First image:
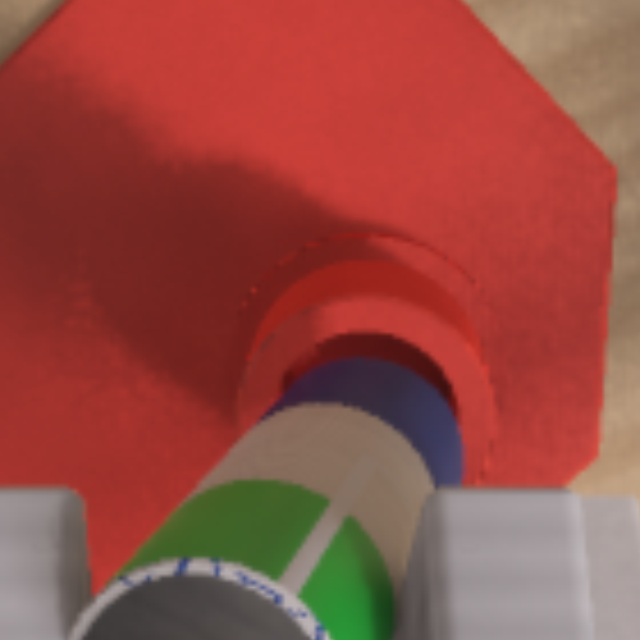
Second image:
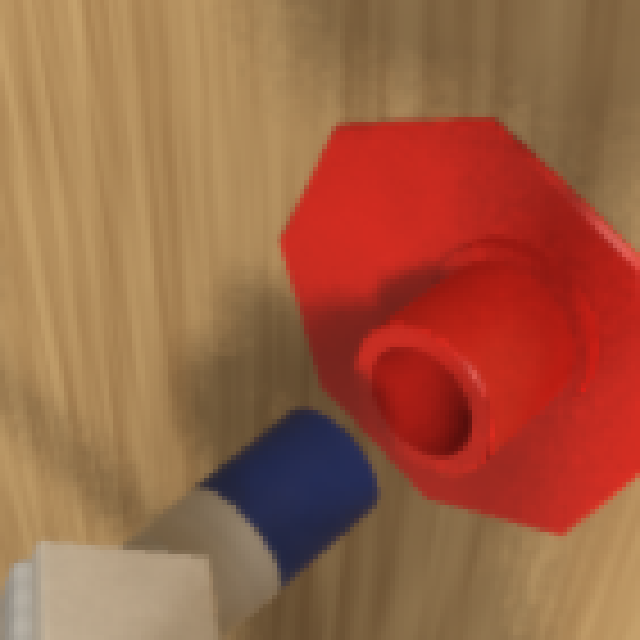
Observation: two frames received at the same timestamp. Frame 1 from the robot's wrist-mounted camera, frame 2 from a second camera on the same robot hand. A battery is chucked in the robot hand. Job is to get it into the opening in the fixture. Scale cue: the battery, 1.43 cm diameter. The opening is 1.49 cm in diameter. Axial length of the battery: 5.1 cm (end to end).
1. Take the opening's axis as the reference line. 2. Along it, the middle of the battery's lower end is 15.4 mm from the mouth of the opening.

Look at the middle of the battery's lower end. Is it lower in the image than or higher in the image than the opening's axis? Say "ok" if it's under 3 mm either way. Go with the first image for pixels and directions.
ok
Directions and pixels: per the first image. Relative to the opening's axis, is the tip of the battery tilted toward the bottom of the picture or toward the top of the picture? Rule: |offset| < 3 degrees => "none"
none
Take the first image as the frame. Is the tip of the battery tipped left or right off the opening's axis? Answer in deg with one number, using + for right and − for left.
8
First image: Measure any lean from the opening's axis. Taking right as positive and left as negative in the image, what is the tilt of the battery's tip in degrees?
8°
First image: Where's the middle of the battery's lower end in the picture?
(363, 455)
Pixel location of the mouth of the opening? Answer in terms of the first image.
(364, 424)
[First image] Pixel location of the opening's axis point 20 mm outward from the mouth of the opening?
(362, 488)
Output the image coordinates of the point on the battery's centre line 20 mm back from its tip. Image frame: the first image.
(313, 532)
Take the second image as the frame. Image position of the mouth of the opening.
(420, 402)
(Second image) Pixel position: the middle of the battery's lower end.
(332, 458)
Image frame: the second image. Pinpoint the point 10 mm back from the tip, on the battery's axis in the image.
(269, 511)
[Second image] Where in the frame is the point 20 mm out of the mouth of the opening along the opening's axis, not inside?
(313, 488)
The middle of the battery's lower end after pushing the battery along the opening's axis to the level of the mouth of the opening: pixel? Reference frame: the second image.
(413, 395)
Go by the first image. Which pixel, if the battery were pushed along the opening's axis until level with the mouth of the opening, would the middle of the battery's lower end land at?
(365, 409)
